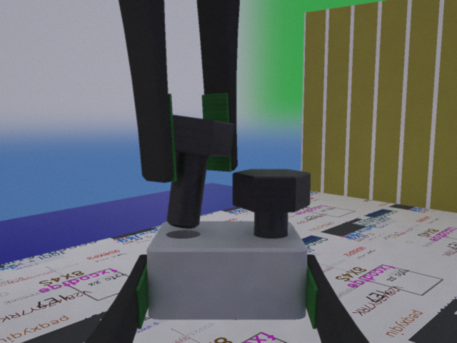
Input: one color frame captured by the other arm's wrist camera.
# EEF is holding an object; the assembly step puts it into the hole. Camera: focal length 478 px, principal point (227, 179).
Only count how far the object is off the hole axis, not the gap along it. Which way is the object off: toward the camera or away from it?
Away from the camera, 3 mm.

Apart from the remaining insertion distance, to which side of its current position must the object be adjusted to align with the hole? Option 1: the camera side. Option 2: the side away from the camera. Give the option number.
1

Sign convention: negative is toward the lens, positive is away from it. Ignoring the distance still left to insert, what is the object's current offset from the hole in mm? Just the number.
3

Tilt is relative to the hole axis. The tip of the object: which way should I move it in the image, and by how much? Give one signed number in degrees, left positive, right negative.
-8.0°
